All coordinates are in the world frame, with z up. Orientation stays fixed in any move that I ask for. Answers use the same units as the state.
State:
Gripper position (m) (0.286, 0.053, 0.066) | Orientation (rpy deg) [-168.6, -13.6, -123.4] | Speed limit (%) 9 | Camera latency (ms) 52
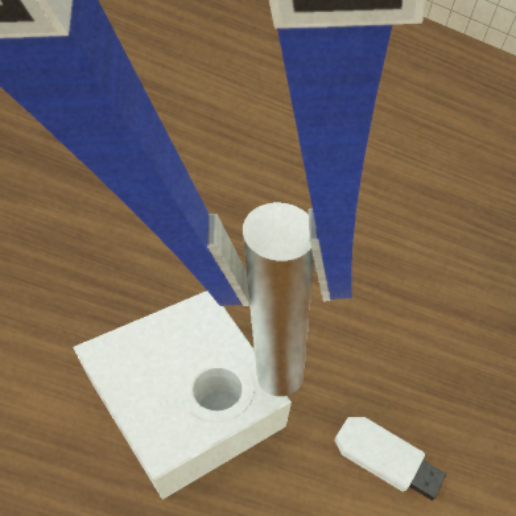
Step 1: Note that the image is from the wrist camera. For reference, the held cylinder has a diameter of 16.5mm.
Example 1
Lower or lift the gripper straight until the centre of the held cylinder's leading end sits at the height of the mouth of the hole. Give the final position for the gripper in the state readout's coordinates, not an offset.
(0.286, 0.053, 0.055)
